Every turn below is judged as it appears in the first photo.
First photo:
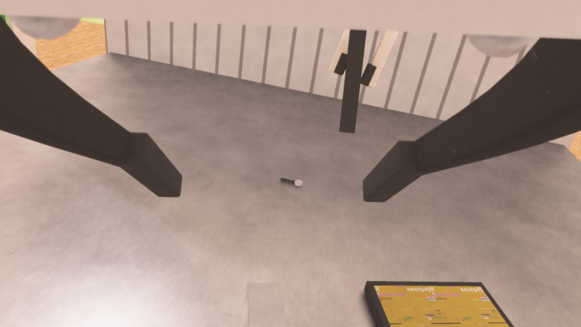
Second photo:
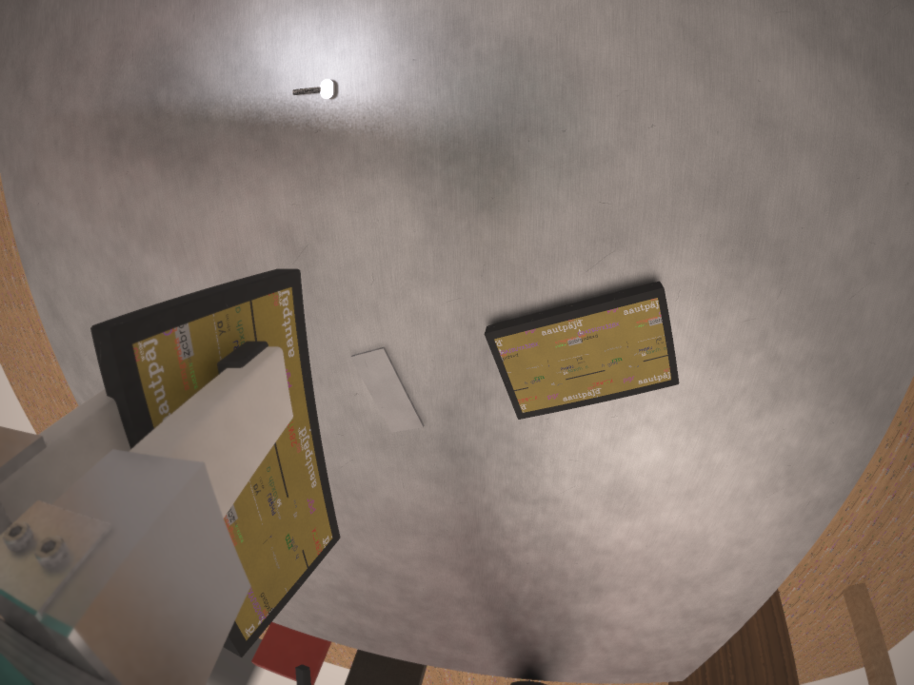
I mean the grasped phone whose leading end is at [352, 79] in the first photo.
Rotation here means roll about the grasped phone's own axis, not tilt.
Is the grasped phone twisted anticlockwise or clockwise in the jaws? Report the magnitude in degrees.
Anticlockwise, 17°

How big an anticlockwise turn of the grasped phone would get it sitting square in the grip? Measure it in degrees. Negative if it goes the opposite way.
-17
